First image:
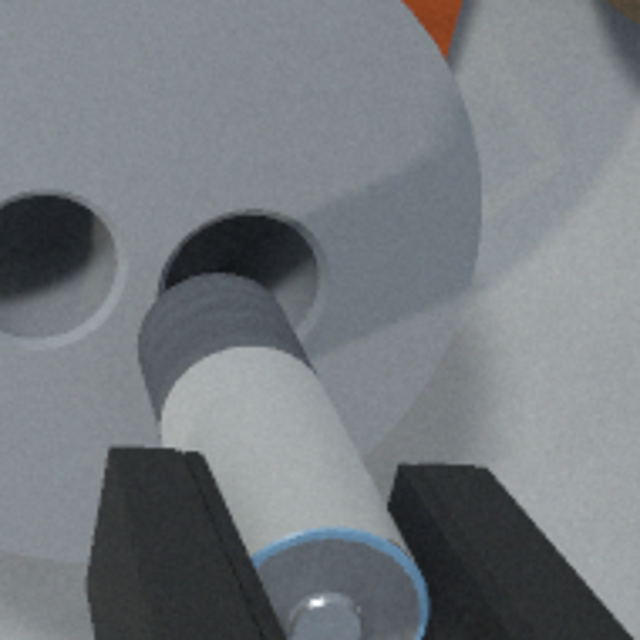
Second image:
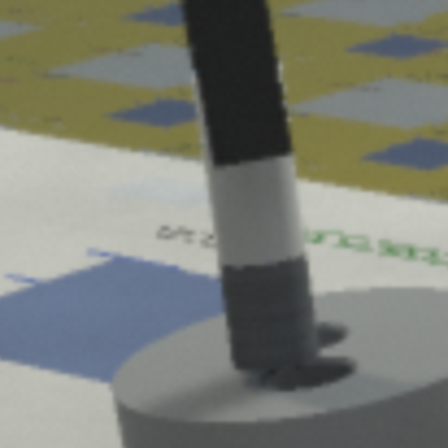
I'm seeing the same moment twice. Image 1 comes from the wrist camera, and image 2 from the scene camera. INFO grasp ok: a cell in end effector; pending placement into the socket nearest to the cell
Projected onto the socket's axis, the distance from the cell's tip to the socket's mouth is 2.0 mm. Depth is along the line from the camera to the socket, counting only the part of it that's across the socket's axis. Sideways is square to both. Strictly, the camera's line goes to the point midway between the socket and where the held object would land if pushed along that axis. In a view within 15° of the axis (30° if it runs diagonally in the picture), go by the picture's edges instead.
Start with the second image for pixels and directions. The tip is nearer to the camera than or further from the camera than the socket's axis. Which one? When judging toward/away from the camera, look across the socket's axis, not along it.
further
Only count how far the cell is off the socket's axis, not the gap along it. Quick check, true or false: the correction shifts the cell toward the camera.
True
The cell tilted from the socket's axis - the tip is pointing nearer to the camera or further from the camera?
nearer
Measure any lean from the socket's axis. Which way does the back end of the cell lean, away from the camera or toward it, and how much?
Away from the camera, 4 degrees.
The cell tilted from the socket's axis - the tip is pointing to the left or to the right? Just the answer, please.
left
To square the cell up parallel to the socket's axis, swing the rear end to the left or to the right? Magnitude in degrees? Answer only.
left, 2°
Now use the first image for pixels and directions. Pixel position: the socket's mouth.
(243, 290)
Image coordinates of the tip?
(212, 342)
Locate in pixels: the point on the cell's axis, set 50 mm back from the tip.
(323, 620)
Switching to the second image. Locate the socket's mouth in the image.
(308, 373)
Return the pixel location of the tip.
(276, 362)
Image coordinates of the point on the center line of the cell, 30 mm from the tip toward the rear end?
(252, 185)
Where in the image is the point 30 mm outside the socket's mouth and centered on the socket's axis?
(279, 200)
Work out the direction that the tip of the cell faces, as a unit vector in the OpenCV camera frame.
[0.09, 0.98, 0.20]
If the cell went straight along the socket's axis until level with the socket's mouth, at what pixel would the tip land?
(278, 373)
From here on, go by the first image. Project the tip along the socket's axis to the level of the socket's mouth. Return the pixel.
(207, 333)
